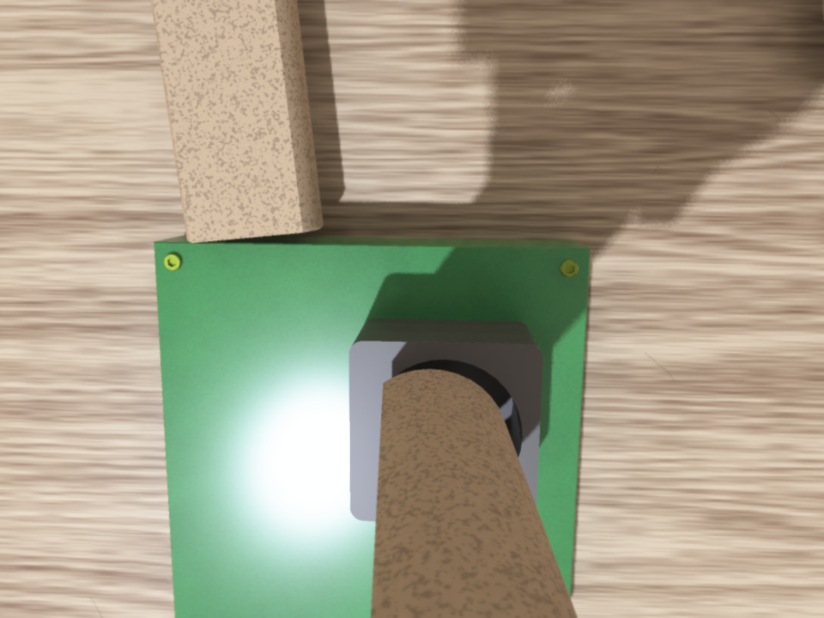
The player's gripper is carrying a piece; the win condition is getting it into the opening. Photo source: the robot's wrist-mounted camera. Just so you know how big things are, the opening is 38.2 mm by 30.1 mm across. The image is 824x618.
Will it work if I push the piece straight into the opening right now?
No. Tilt the piece's tail end 4° left and 4° toward the camera, pivoting on its tip. Shift the piece 3.7 mm right. Then guide it straight in.
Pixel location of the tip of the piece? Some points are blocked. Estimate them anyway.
x=428, y=443
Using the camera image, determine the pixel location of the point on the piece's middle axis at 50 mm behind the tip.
x=441, y=571
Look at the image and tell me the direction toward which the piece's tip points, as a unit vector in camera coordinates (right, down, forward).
[-0.02, -0.25, 0.97]
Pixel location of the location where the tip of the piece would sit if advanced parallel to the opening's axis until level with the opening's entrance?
x=428, y=435
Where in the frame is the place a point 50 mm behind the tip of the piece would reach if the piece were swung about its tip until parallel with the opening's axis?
x=420, y=553
